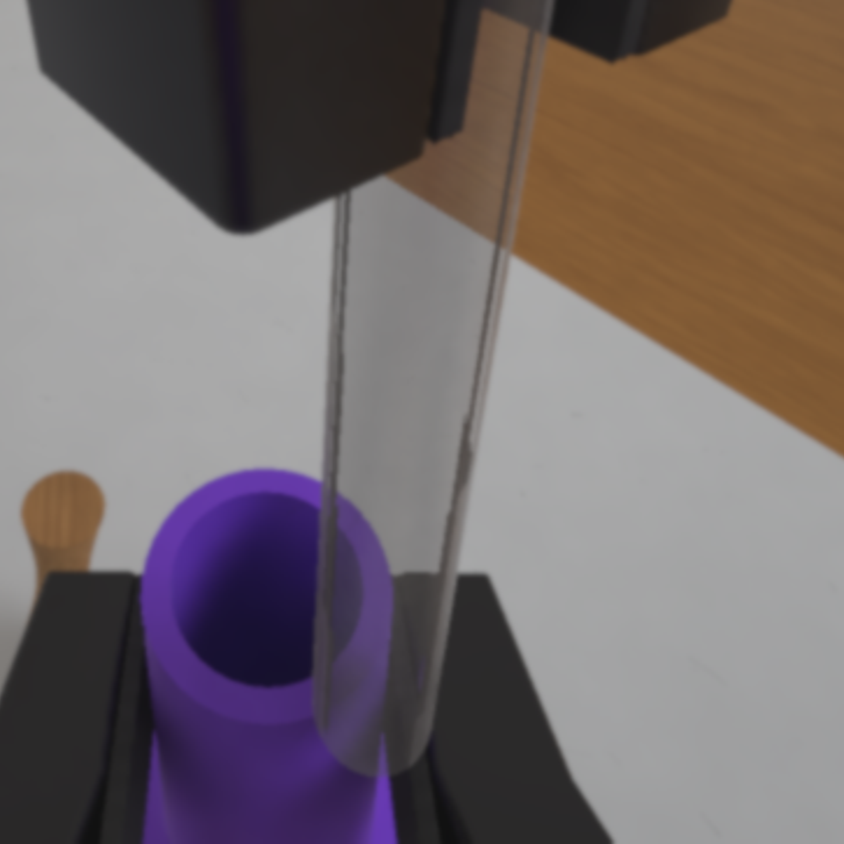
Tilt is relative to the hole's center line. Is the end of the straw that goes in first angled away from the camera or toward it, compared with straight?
away
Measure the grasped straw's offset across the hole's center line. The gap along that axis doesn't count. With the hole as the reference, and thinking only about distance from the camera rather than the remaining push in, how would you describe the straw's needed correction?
Further from the camera
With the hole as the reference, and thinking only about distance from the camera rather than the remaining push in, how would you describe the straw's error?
Closer to the camera than the target
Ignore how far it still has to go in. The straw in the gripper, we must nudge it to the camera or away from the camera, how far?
Away from the camera, 8.6 mm.
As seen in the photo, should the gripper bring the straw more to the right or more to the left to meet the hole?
It should bring it more to the left.
